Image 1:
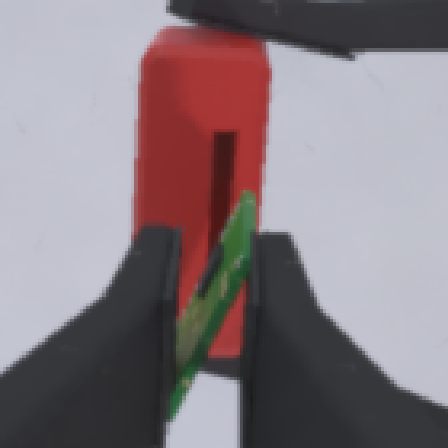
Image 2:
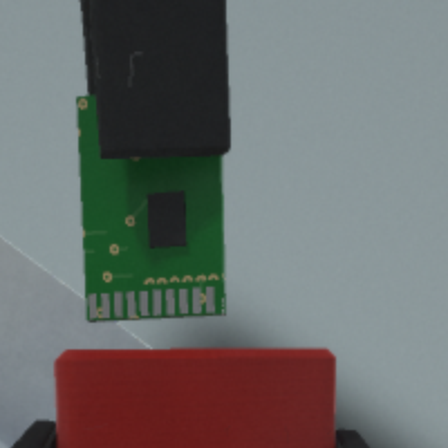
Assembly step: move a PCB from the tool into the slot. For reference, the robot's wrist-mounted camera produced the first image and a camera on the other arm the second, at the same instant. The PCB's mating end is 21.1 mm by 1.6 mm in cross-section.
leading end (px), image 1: (214,262)
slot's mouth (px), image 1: (219,216)
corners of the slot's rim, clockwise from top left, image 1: (214,132), (236,133), (224,296), (204,295)
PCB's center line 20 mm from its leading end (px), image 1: (209,308)
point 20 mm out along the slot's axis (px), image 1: (217,253)
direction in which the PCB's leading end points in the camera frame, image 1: [0.06, -0.37, 0.93]
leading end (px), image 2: (155,318)
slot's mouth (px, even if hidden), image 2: (190,349)
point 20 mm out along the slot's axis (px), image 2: (188,210)
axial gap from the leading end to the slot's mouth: 5 mm
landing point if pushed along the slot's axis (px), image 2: (156,350)
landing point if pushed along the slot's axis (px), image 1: (214,253)
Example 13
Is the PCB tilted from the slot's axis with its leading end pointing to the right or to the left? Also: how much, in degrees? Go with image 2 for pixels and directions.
1.0 degrees right
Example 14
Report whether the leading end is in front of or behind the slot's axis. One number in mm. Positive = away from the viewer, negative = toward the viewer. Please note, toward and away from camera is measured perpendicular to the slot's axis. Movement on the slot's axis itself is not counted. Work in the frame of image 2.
0
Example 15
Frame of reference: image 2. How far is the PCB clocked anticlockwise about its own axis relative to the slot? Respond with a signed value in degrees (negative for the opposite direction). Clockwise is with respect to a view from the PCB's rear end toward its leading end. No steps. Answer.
-22.2
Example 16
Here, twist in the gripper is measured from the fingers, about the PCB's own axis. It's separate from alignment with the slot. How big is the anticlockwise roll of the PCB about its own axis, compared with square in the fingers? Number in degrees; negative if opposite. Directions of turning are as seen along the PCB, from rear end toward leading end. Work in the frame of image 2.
-22.2
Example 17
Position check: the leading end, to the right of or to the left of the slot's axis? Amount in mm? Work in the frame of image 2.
5 mm left
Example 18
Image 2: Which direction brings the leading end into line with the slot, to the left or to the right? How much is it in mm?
5 mm right
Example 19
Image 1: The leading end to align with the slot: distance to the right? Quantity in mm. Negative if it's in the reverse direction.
1
